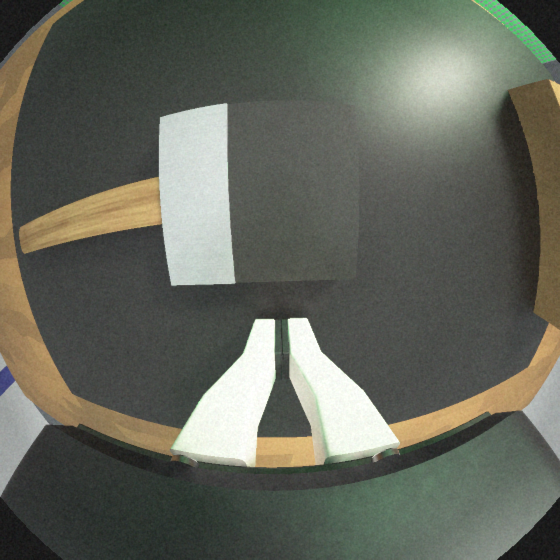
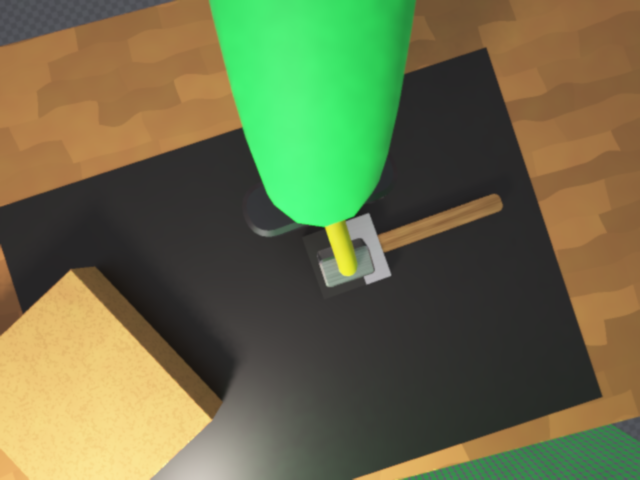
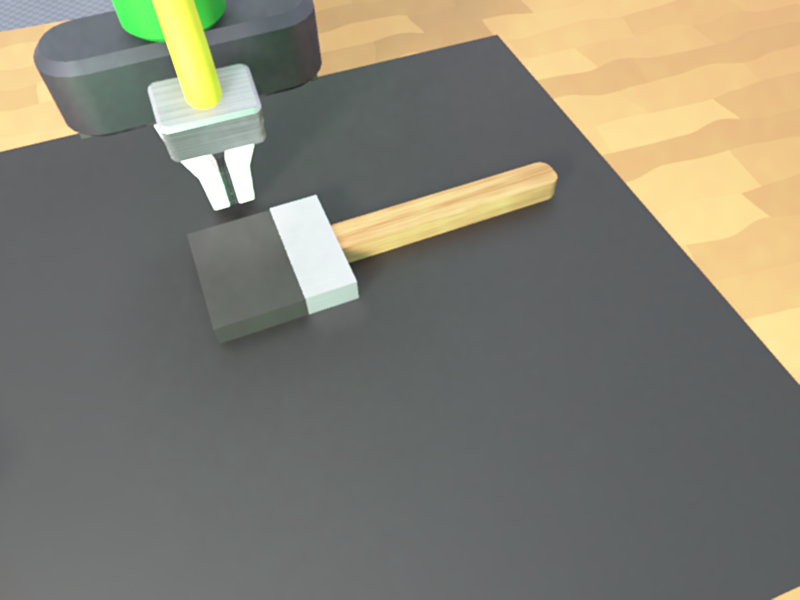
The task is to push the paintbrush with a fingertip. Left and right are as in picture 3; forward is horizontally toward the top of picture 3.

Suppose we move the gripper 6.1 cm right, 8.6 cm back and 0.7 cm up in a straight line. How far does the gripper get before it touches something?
About 2.1 cm
